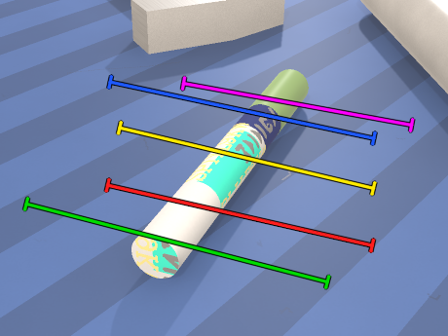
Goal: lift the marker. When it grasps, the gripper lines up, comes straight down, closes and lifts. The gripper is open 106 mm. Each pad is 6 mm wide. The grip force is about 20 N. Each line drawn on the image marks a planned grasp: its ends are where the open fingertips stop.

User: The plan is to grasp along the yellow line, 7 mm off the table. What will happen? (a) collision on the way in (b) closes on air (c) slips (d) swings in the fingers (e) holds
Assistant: e
